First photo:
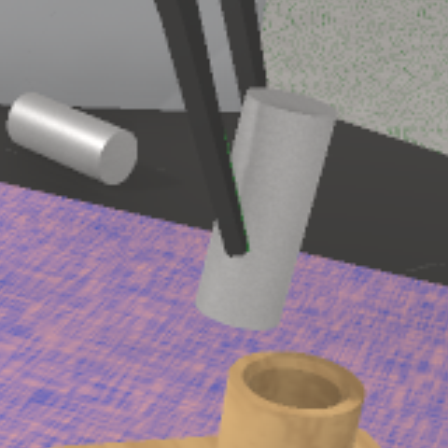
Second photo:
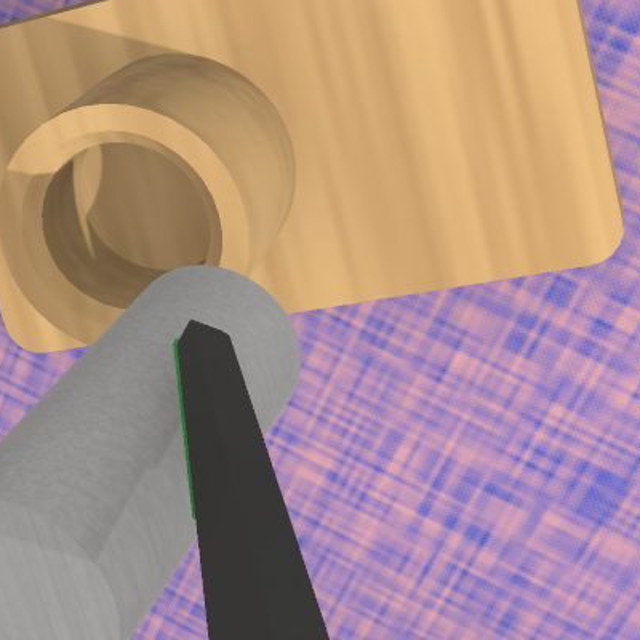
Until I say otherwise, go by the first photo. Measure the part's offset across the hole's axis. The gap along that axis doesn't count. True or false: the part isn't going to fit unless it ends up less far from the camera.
True
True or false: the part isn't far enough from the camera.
False
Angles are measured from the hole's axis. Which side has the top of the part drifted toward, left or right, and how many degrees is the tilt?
Right, 5°
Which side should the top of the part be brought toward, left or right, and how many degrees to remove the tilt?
Left, 5°
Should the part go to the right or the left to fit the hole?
It should go to the right.
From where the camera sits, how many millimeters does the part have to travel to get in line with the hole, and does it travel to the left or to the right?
16.5 mm, to the right
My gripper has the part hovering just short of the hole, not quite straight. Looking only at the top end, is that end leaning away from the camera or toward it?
Away from the camera.
